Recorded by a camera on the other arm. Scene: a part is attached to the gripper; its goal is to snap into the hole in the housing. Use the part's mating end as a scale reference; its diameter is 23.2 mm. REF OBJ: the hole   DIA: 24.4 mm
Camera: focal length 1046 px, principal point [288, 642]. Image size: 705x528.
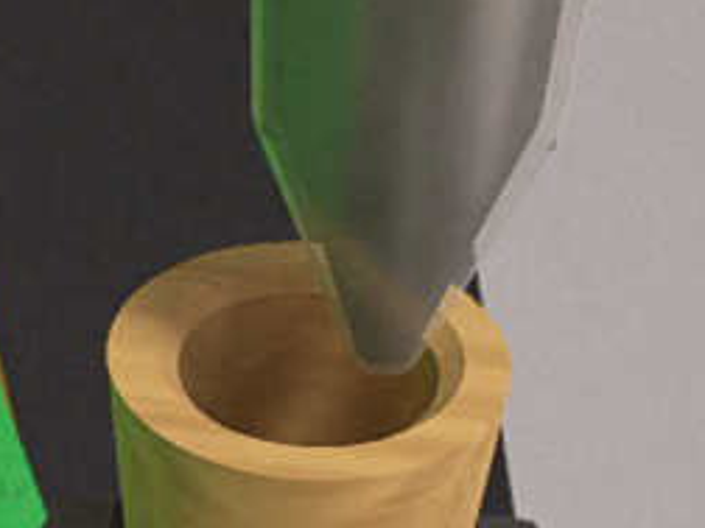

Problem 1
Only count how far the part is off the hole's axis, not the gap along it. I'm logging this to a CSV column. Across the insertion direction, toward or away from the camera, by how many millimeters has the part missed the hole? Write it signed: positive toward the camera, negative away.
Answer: 1.7

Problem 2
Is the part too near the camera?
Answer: Yes

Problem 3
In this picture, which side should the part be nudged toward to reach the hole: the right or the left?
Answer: It should be nudged toward the left.

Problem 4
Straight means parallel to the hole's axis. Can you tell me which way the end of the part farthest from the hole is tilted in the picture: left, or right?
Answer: Left

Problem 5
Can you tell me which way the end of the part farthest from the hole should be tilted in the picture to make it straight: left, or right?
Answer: Right

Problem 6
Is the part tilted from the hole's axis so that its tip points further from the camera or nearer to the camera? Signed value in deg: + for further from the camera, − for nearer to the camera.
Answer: -2

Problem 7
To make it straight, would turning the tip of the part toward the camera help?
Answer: No
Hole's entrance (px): [310, 346]
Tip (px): [383, 357]
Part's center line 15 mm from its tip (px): [399, 191]
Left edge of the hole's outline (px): [178, 334]
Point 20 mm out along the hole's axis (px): [326, 123]
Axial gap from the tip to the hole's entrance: 0.7 mm
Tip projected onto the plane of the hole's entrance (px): [382, 364]
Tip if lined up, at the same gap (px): [310, 340]
